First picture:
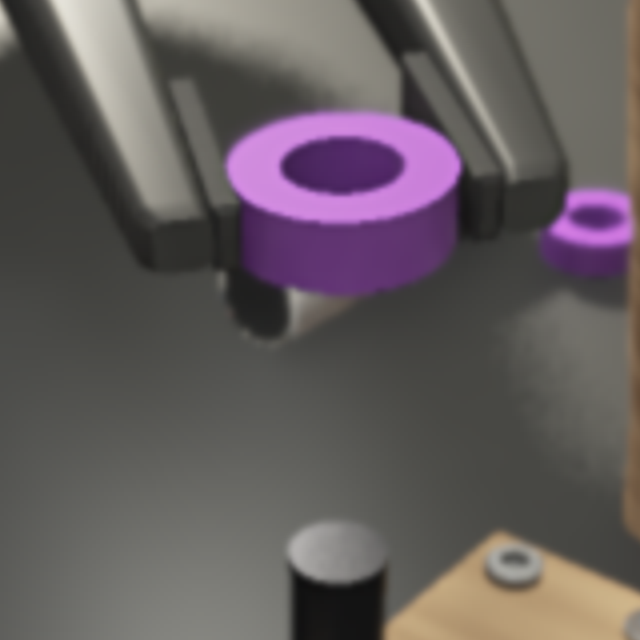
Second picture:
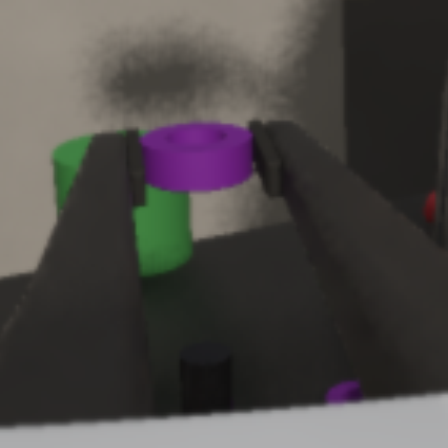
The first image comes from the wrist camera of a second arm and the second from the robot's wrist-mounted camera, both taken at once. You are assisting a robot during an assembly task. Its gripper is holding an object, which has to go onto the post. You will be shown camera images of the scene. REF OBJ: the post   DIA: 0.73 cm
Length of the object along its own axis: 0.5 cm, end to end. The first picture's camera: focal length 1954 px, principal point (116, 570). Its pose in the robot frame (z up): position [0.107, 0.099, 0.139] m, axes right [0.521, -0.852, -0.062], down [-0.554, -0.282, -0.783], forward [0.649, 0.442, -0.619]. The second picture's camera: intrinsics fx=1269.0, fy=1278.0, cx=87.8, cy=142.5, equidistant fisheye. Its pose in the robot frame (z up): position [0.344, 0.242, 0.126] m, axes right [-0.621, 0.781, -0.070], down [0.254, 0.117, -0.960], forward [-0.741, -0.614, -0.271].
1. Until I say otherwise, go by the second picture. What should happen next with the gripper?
It's lined up and straight, so slide it straight on.
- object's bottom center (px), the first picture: (341, 239)
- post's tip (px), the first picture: (338, 551)
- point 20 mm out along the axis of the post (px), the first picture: (340, 318)
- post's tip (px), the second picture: (205, 353)
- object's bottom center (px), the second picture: (197, 176)
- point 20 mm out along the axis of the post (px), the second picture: (199, 218)
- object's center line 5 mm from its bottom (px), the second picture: (196, 139)
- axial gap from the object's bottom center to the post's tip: 26.0 mm
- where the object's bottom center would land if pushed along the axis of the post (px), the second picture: (205, 353)
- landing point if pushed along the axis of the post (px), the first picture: (338, 550)
